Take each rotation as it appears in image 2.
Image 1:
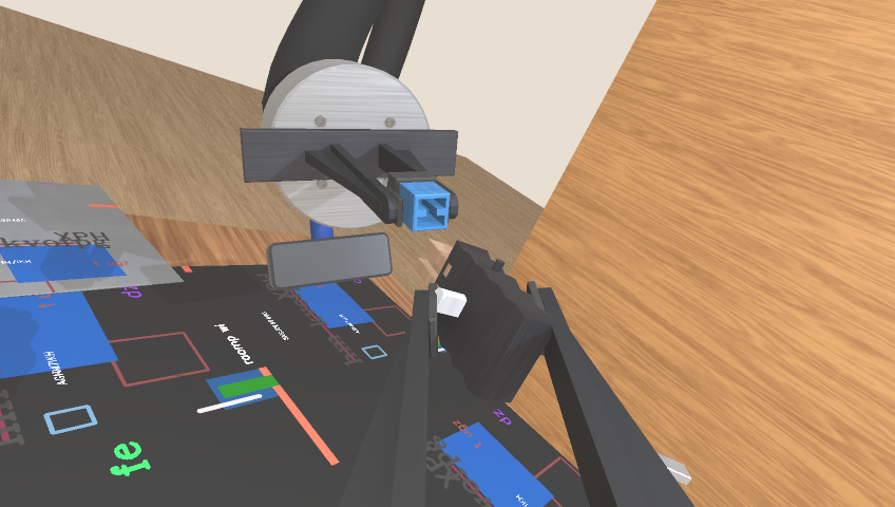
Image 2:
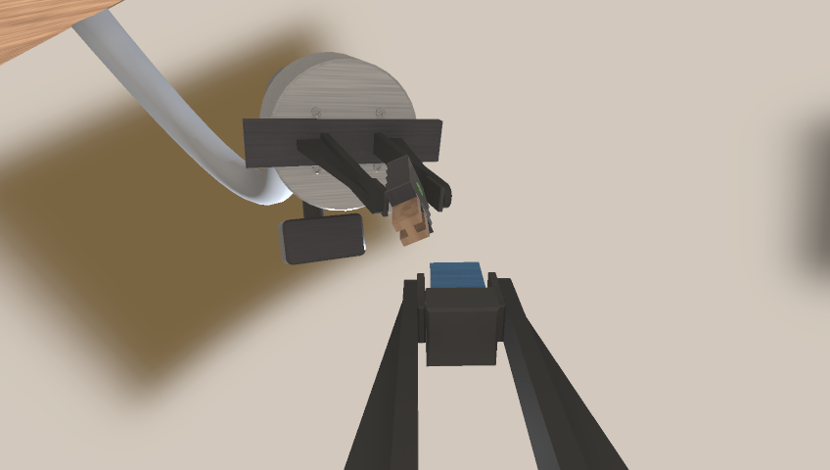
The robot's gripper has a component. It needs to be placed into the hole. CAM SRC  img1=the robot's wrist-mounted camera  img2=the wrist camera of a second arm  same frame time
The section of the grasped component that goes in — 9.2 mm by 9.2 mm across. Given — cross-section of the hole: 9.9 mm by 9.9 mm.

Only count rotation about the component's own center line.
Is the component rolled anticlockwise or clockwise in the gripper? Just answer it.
anticlockwise

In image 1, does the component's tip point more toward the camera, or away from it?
away
